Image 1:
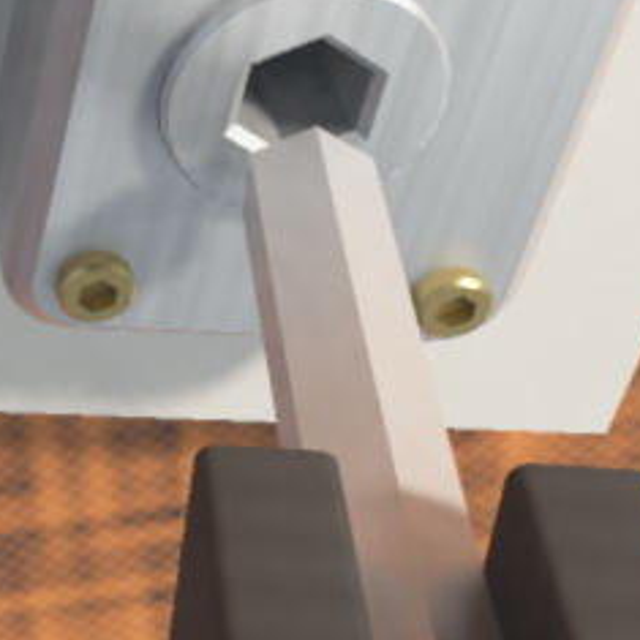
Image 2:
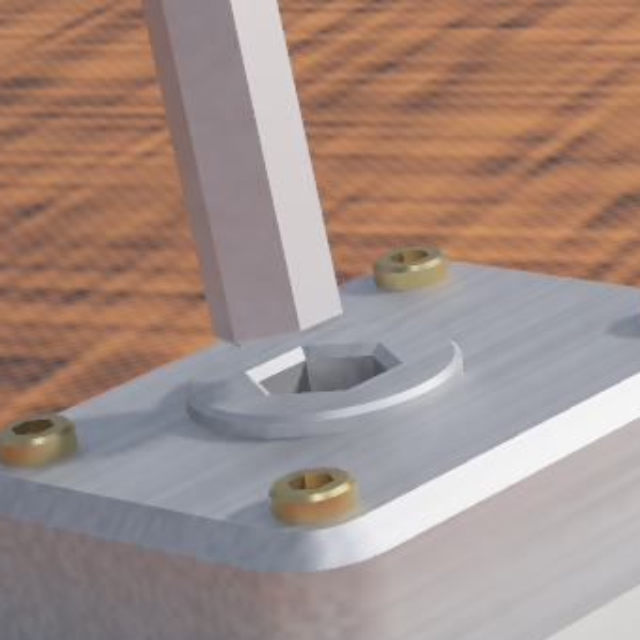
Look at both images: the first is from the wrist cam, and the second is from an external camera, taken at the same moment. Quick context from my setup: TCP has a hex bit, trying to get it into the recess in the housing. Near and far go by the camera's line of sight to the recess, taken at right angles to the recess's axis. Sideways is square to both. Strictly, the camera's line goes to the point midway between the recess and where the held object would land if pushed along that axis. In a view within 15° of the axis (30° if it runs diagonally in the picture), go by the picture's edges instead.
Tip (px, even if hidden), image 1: [305, 180]
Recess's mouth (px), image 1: [306, 104]
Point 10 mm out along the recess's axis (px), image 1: [352, 212]
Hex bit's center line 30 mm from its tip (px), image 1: [384, 550]
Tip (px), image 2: [279, 332]
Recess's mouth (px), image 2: [323, 367]
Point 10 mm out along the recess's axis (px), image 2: [300, 212]
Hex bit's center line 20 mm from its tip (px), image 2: [210, 9]
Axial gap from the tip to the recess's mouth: 3.3 mm
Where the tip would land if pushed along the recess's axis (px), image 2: [287, 383]
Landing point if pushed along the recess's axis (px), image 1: [291, 145]

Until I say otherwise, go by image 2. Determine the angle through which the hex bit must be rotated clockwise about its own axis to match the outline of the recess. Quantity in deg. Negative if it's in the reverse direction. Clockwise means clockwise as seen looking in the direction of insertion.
5.7

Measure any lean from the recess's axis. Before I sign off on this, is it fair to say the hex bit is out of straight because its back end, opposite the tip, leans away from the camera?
Yes

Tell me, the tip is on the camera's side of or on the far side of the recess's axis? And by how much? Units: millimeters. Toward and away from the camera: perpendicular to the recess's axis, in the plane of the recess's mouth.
Camera's side, 2.0 mm

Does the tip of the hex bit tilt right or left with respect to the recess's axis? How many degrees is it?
Right, 3.6°

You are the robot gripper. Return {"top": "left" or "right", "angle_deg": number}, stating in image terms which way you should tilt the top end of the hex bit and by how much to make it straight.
{"top": "right", "angle_deg": 3.6}

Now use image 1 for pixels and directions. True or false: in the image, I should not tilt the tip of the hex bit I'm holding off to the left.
False

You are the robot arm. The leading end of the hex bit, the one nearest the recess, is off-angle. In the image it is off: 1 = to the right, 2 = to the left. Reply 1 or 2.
1
